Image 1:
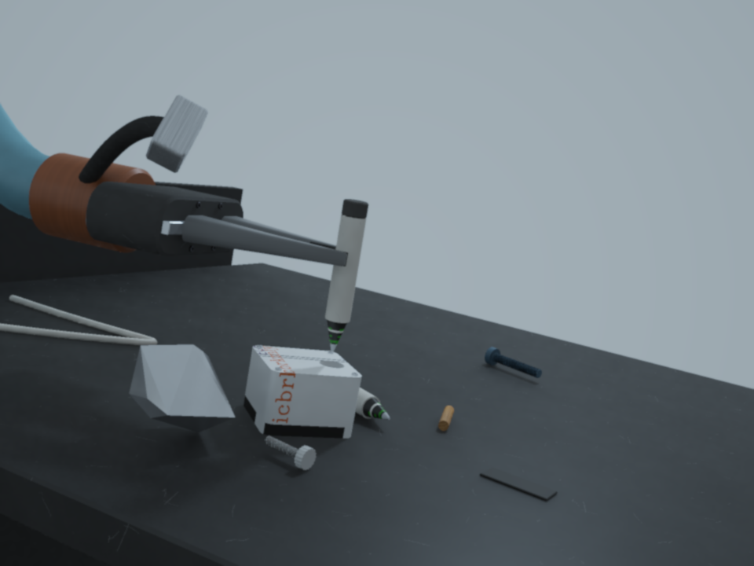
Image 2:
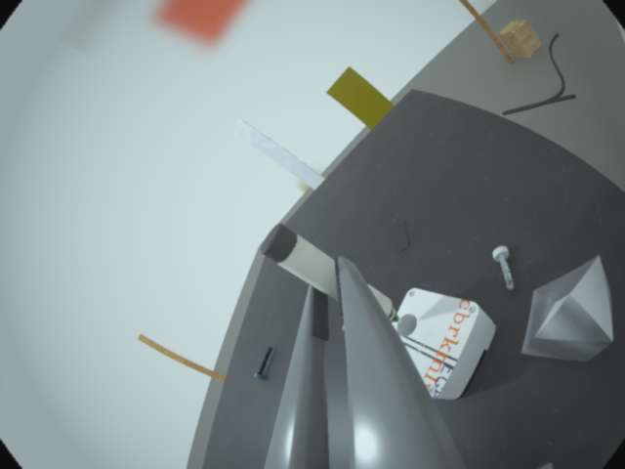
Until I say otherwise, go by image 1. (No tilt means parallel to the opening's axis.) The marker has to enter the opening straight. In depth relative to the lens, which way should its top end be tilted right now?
Away from the lens

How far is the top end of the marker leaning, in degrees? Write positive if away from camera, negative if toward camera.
-2°

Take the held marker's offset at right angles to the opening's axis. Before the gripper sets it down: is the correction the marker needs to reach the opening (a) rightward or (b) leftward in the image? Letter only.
a

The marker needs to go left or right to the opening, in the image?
Right

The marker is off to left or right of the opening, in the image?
Left
